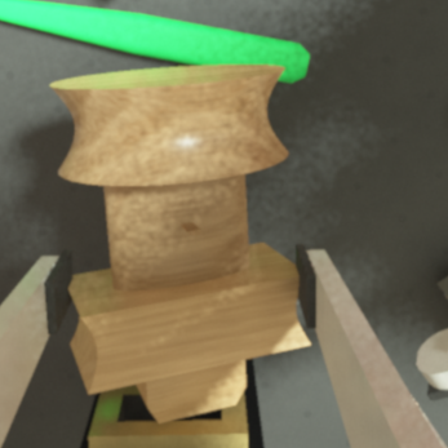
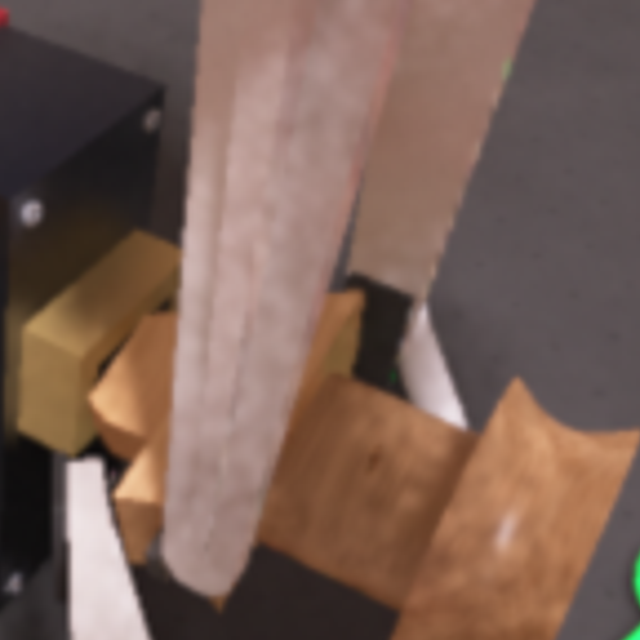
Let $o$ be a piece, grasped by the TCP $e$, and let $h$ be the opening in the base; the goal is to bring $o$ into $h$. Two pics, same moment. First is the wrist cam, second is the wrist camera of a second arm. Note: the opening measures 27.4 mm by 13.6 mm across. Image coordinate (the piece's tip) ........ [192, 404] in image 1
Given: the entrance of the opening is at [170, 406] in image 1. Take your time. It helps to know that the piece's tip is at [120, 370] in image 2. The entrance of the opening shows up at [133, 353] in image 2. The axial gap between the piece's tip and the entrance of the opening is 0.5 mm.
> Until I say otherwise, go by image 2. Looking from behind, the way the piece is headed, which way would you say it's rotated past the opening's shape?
Counterclockwise.
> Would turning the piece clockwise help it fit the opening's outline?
Yes.
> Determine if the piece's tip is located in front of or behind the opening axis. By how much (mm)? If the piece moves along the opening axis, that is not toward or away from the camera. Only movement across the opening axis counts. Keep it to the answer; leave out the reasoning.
4.0 mm in front
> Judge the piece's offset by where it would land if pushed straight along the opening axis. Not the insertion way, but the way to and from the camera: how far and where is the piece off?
4.0 mm too close to the camera
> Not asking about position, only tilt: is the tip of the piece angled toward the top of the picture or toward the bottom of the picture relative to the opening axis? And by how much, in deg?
1.2° down
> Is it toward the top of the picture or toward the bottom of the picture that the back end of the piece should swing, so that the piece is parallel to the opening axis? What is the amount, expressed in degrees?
1.2° down
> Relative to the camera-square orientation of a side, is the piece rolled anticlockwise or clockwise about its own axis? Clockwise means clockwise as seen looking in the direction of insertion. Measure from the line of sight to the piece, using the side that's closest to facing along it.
Clockwise
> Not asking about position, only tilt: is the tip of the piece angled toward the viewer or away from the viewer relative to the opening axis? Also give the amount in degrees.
1.5° toward
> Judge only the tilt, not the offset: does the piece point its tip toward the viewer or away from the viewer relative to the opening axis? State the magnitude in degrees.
1.5° toward
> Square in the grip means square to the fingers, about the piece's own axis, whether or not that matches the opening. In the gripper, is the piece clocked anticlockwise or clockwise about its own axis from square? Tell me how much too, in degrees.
19.3° anticlockwise
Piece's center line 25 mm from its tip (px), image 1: [185, 317]
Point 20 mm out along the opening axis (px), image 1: [167, 337]
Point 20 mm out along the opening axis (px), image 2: [221, 396]
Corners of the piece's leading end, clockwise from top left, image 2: [145, 315], [149, 343], [94, 425], [88, 399]
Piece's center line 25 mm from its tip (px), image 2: [234, 423]
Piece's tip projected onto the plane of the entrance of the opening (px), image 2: [117, 369]
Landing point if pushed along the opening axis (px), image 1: [192, 406]
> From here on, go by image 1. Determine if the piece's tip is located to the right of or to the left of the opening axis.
Right
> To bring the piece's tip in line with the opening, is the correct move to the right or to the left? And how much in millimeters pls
5.8 mm left
